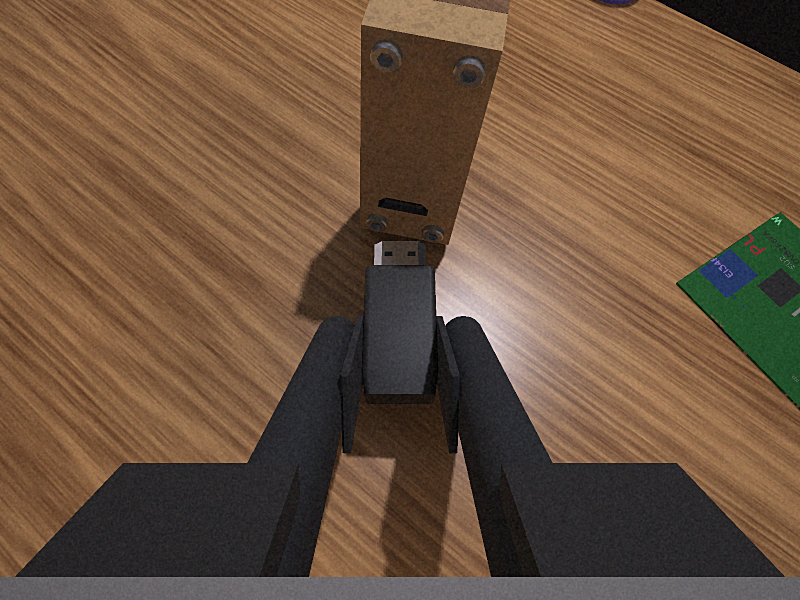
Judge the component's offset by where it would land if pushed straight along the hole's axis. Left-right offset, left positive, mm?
-1.5 mm

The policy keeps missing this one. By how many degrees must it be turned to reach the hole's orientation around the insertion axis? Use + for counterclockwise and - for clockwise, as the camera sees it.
-4.1°

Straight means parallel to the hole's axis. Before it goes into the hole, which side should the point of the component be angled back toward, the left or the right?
It should be angled back toward the right.

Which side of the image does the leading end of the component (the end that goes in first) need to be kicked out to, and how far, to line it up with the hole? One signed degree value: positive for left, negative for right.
-10.5°

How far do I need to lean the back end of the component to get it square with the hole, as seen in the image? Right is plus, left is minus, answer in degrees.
-10.5°
